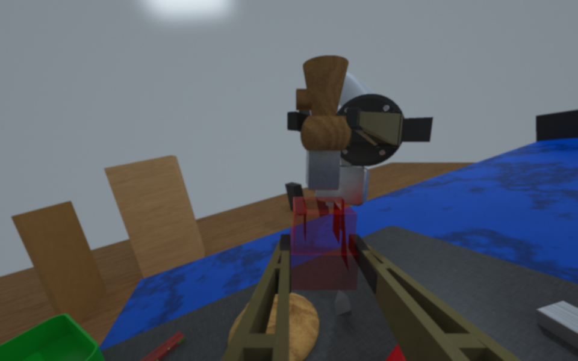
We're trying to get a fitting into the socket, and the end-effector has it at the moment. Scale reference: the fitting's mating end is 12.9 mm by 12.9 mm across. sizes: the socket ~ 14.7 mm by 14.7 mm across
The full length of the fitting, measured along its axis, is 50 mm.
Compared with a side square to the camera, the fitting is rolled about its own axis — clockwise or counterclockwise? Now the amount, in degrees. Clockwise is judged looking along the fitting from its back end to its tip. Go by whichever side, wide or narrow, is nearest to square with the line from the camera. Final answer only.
9° counterclockwise
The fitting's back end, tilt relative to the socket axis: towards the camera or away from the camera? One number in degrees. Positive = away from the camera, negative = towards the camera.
0
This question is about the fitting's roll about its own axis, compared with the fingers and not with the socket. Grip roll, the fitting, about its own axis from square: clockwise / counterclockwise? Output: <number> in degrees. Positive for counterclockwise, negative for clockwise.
27
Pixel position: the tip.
[321, 186]
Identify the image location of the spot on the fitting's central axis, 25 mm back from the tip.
[323, 129]
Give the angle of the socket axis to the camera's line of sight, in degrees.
73
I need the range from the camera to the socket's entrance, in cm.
9.9 cm
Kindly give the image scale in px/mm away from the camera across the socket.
0.6
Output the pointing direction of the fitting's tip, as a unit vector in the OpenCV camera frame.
[0.00, 0.98, 0.20]
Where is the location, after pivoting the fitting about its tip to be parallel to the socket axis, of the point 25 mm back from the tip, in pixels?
[322, 129]
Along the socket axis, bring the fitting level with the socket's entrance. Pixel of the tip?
[320, 203]
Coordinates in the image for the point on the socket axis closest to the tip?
[321, 186]
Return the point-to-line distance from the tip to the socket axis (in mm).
0.2
